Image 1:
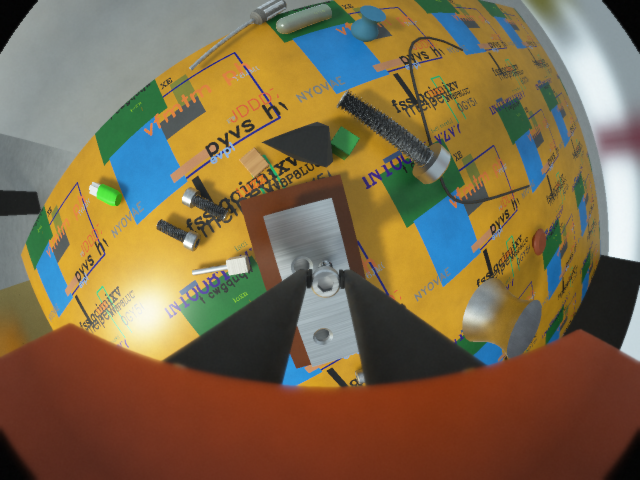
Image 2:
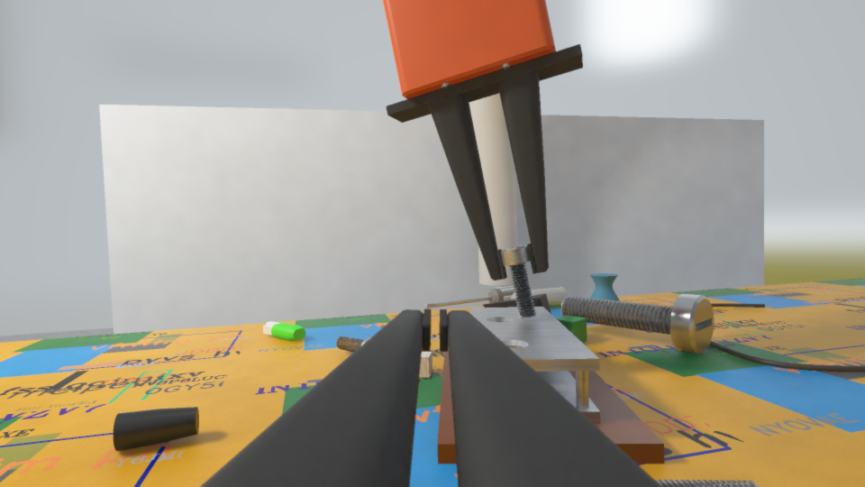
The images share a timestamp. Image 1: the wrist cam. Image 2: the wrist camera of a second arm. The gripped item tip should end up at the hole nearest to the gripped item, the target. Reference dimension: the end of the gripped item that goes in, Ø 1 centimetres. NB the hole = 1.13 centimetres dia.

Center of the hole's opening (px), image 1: [302, 267]
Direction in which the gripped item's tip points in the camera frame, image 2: [0.20, 0.98, -0.01]
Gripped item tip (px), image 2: [528, 316]

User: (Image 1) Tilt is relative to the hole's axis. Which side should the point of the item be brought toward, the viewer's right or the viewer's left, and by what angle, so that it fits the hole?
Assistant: The viewer's left, 10°

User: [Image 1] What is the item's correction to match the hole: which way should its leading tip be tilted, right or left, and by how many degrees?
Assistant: Left, 10 degrees
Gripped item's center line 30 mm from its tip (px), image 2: [517, 264]
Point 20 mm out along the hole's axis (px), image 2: [498, 284]

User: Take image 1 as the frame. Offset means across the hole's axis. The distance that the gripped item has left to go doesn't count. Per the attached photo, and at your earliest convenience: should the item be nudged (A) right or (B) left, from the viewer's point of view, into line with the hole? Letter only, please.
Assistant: B

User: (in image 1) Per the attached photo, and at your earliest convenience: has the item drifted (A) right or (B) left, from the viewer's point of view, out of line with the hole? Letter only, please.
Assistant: A
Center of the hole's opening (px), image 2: [499, 319]
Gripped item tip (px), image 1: [325, 267]
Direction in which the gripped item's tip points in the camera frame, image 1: [0.03, -0.10, 0.99]
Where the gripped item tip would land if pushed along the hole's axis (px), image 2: [528, 320]
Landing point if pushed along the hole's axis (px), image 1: [325, 266]
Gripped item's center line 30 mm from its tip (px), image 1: [325, 279]
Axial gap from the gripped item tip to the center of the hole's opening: 2.1 mm
